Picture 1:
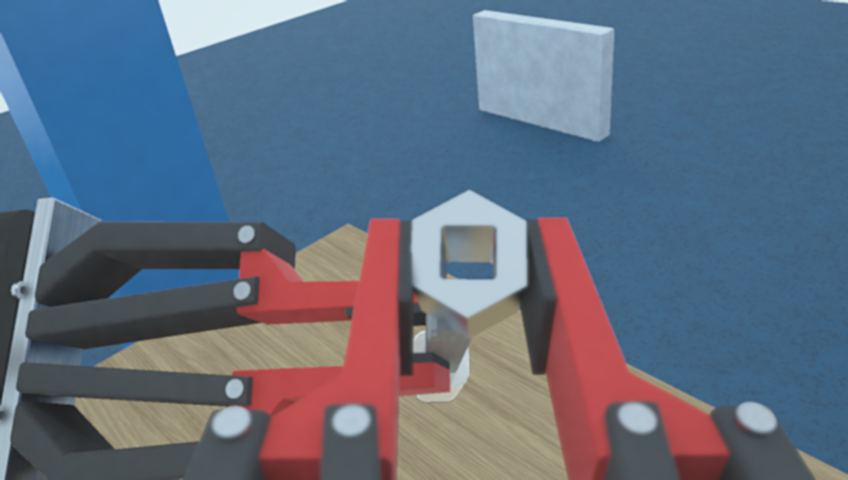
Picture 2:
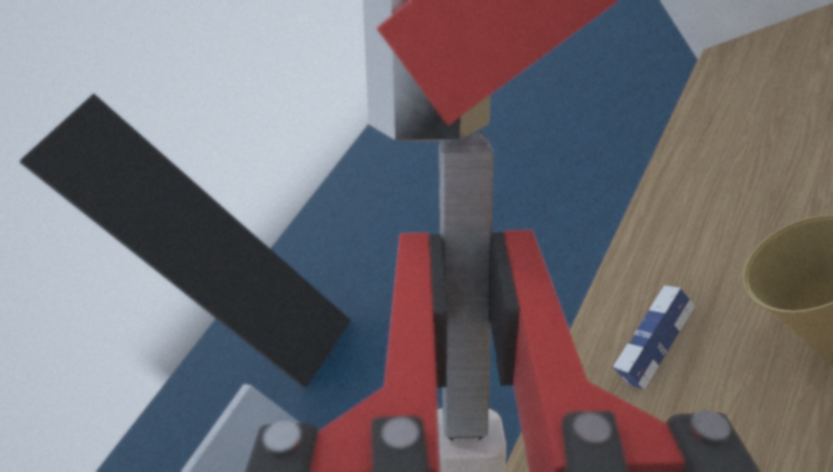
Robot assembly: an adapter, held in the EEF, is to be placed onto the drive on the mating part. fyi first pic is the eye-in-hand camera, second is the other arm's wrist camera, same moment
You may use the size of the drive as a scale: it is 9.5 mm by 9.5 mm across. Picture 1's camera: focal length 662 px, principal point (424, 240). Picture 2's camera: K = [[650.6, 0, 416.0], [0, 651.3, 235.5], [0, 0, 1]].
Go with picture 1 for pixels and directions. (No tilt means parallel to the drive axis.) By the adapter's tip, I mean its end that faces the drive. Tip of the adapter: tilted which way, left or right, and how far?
5° to the right
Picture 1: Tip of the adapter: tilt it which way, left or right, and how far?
5° to the left
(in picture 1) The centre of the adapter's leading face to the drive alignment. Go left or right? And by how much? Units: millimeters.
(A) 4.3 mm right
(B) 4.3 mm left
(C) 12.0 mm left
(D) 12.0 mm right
B
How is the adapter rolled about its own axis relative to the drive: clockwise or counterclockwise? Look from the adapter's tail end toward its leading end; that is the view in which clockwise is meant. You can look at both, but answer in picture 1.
clockwise
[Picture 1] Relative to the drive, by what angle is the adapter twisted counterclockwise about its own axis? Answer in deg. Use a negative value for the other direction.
-3
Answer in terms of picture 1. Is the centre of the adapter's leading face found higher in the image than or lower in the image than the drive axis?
higher
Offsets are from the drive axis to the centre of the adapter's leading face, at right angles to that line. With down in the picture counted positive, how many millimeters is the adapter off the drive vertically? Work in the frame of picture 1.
-6.7 mm
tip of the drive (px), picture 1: (449, 317)
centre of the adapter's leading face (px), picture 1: (469, 284)
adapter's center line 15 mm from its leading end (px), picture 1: (469, 267)
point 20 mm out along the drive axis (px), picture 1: (454, 296)
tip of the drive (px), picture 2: (465, 135)
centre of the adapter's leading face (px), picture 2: (428, 125)
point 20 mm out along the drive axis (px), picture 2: (465, 22)
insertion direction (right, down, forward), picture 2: [0.03, 0.93, 0.37]
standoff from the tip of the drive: 1.2 mm
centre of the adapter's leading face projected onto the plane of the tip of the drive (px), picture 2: (428, 131)
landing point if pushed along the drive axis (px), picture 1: (469, 285)
